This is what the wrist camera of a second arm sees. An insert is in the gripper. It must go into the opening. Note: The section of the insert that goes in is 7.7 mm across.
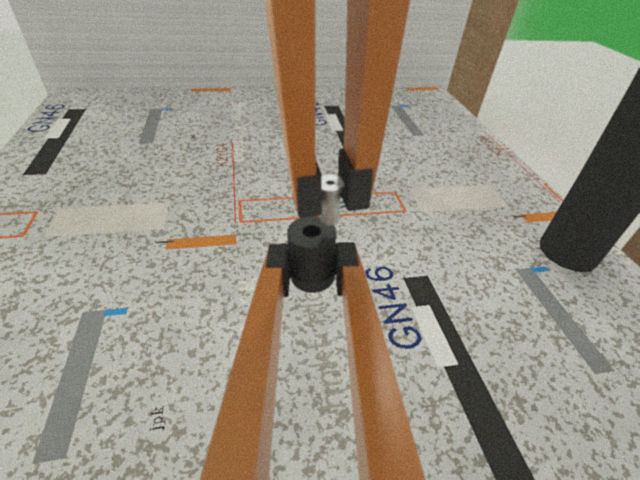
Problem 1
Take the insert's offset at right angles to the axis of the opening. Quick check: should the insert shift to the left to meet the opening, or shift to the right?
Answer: It should shift to the left.
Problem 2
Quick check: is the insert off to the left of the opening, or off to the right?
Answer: It's off to the right.
